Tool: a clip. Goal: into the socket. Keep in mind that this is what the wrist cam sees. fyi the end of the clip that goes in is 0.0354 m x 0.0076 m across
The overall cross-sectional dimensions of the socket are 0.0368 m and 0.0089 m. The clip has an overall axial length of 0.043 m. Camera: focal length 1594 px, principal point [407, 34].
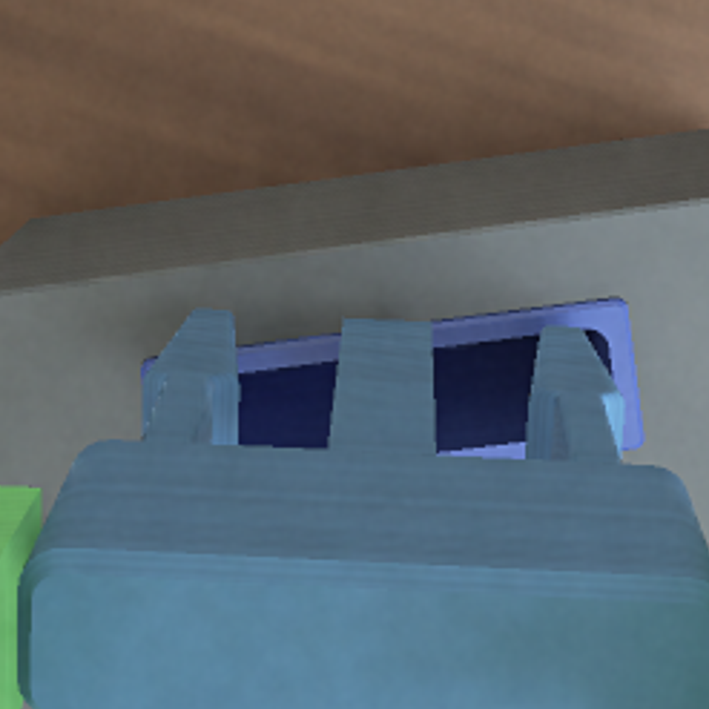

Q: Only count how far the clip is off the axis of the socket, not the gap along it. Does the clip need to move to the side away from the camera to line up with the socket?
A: Yes

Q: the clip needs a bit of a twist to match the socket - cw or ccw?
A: ccw

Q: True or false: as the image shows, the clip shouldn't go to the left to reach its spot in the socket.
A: True

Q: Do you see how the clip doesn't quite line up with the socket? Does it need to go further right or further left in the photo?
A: It needs to go further right.

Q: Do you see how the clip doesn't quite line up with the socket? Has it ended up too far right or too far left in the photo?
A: It's ended up too far left.

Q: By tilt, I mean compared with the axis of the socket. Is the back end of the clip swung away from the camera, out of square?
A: Yes
